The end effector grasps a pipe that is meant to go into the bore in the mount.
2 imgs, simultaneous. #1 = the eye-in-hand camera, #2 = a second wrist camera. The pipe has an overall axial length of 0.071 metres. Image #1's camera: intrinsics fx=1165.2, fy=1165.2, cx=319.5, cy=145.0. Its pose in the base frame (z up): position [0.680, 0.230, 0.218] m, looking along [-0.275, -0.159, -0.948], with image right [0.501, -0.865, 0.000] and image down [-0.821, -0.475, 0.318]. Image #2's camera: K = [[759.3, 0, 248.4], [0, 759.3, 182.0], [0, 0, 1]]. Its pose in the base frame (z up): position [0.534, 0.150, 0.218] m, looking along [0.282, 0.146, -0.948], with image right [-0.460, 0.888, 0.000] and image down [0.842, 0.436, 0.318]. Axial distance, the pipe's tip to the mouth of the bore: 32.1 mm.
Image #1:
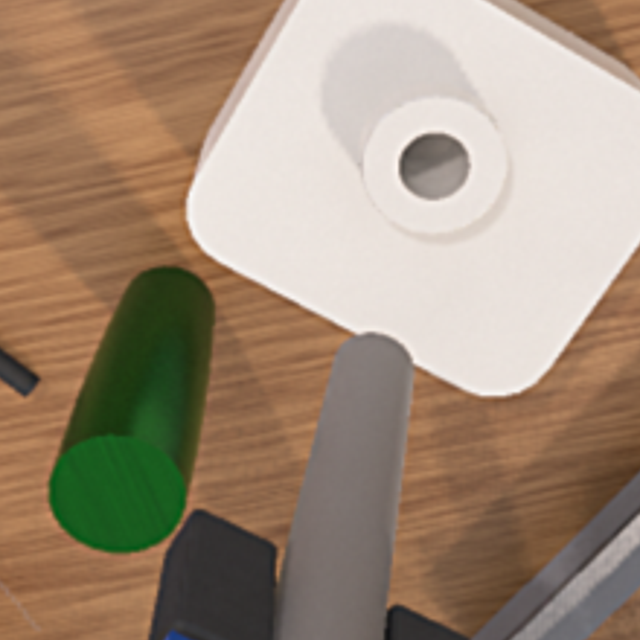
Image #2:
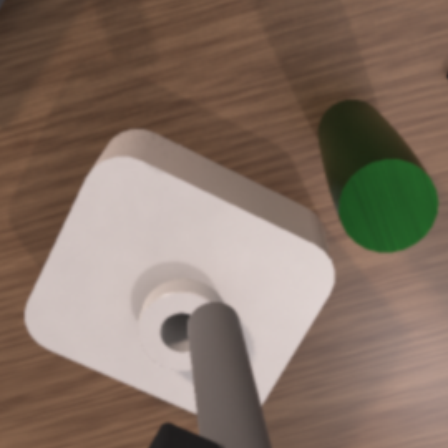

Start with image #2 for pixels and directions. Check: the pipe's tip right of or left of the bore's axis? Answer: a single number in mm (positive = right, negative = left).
7.3

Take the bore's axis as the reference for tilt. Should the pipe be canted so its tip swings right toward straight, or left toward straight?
Right

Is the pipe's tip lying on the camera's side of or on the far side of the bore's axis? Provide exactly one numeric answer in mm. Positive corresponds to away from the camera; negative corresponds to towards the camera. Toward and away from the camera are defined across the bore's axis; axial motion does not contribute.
-21.3

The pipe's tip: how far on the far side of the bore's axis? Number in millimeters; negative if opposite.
-21.3
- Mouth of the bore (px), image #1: [434, 166]
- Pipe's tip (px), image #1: [373, 368]
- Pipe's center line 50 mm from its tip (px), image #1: [330, 603]
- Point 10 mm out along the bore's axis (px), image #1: [440, 187]
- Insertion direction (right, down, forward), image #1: [0.00, -0.32, 0.95]
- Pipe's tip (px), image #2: [213, 325]
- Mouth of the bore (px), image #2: [182, 332]
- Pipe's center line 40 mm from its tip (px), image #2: [234, 441]
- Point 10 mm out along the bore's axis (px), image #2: [179, 352]
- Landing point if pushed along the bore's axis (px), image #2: [219, 264]
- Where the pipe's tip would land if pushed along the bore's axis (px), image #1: [365, 274]
